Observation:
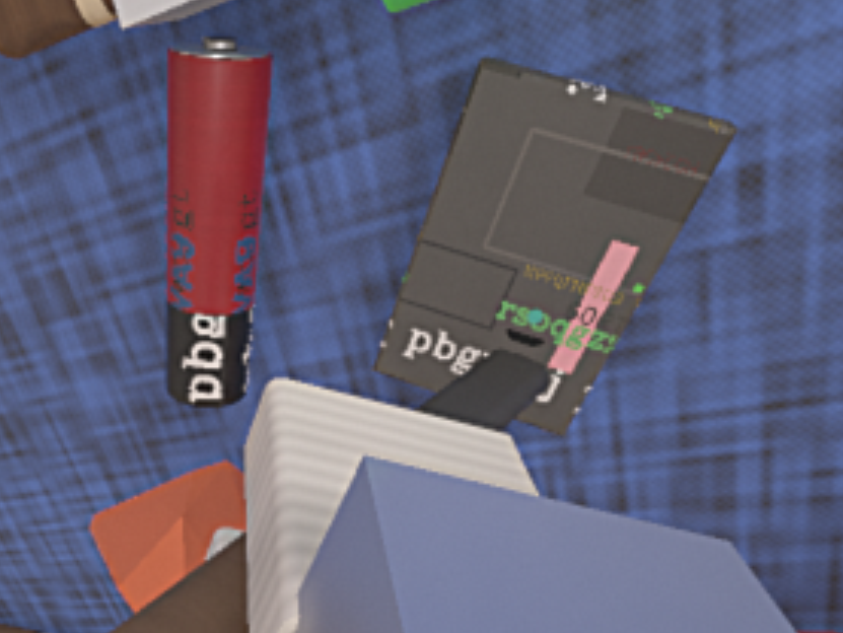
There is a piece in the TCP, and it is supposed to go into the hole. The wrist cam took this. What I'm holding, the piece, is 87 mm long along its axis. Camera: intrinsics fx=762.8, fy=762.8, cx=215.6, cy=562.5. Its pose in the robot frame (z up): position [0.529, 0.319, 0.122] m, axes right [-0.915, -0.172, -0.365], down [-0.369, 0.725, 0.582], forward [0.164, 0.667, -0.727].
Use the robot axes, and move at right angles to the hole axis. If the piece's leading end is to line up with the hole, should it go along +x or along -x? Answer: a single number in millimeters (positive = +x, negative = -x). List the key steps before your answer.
Move right ≈ -1.3 mm, along [-0.97, -0.26, 0.00]
Move to the far side ≈ -0.7 mm, along [-0.26, 0.97, 0.00]
x: -1.3 × -0.97 + -0.7 × -0.26 = 1.4 mm
So: +1.4
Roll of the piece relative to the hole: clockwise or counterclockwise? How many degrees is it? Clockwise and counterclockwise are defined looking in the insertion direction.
Counterclockwise, 1°
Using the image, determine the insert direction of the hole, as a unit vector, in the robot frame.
[0.00, 0.00, -1.00]
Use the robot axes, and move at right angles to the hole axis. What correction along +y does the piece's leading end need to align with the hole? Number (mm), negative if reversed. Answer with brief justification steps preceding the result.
Move right ≈ -1.3 mm, along [-0.97, -0.26, 0.00]
Move to the far side ≈ -0.7 mm, along [-0.26, 0.97, 0.00]
y: -1.3 × -0.26 + -0.7 × 0.97 = -0.3 mm
So: -0.3
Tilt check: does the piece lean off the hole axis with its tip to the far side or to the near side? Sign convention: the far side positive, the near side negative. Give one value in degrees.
+3
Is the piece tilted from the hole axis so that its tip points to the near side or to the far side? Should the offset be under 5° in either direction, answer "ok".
ok
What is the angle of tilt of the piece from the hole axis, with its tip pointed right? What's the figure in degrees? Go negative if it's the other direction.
+17
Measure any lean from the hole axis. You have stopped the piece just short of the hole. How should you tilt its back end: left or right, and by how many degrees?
Right, 17°
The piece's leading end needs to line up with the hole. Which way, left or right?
Left
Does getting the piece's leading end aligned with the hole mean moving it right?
No
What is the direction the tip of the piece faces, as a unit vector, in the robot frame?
[-0.29, -0.03, -0.96]
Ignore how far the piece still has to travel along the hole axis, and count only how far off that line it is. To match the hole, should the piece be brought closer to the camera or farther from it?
Closer
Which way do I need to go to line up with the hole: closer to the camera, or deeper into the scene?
Closer to the camera.
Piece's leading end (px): (529, 361)
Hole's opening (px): (524, 338)
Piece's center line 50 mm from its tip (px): (341, 518)
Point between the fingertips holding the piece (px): (342, 515)
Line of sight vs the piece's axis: 25°
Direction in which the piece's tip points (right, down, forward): [0.62, -0.47, 0.63]
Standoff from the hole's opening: 6.4 mm
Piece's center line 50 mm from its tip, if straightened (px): (493, 576)
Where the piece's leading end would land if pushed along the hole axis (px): (532, 344)
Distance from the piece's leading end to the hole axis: 1.4 mm
